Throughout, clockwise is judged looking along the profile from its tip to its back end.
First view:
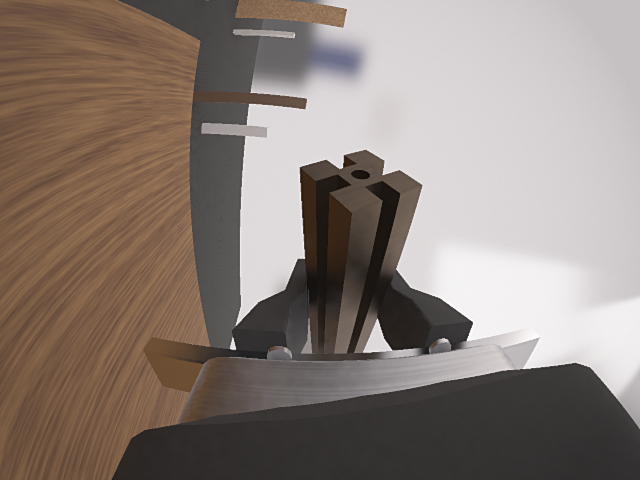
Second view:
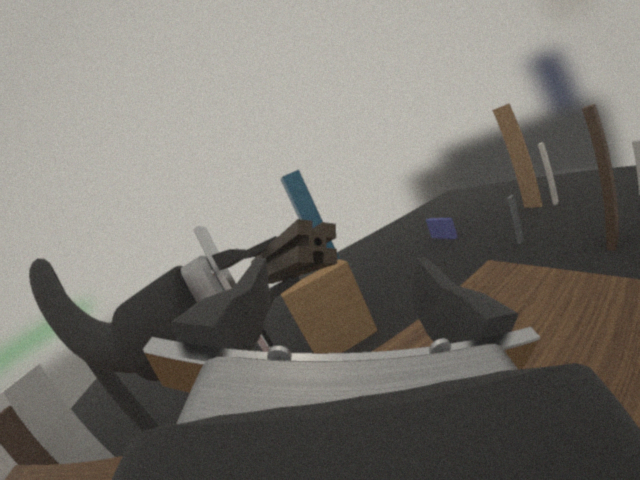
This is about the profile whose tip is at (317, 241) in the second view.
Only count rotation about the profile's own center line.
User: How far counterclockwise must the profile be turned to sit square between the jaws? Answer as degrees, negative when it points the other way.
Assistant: 32
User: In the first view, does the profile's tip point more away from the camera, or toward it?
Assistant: away
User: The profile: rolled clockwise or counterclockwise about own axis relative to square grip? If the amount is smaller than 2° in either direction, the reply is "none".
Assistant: clockwise
